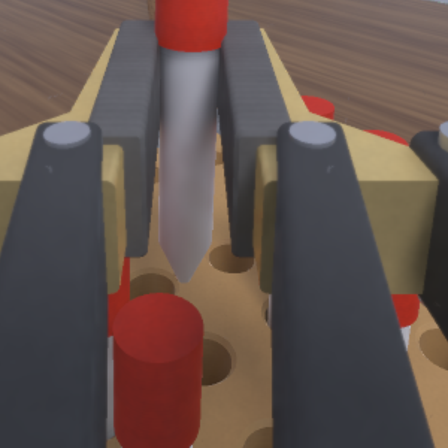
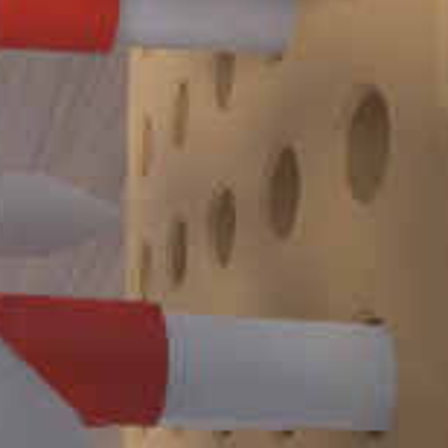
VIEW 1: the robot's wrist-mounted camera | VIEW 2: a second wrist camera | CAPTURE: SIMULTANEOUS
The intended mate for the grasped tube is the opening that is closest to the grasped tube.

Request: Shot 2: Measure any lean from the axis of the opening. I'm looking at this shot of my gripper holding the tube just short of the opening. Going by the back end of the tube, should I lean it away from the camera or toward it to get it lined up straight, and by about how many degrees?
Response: Away from the camera, 3°

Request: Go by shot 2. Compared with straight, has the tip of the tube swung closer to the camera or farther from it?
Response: farther

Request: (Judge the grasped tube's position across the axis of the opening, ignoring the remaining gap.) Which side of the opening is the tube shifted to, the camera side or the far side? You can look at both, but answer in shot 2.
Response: The far side, 1 mm.

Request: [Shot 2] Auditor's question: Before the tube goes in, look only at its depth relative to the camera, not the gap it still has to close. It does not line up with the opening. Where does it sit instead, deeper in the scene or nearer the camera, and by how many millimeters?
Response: Deeper in the scene, 1 mm

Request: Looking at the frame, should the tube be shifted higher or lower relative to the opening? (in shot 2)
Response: Higher

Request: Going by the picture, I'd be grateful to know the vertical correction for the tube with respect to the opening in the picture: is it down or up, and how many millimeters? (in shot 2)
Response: Up, 4 mm

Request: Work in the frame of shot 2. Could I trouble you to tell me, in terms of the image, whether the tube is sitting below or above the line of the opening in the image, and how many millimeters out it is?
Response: Below, 4 mm
